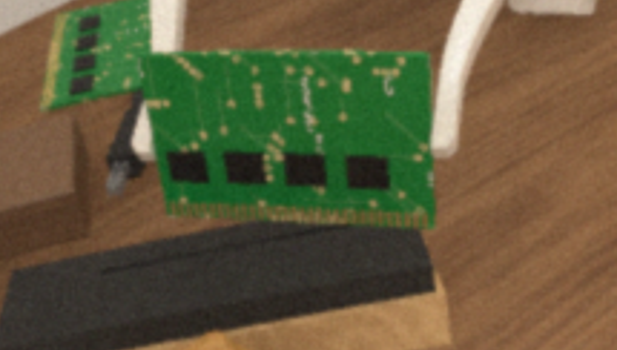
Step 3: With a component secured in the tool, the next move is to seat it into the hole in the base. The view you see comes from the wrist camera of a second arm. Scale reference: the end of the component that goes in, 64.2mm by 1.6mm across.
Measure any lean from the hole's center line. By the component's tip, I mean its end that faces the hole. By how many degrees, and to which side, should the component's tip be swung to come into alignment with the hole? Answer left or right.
2 degrees, right
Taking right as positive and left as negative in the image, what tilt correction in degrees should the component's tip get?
2°
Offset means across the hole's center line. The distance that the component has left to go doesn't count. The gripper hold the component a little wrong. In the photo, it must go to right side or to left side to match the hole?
Left side
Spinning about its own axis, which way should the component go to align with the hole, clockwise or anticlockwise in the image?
It should go anticlockwise.
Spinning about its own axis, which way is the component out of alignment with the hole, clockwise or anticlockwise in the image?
It's out clockwise.
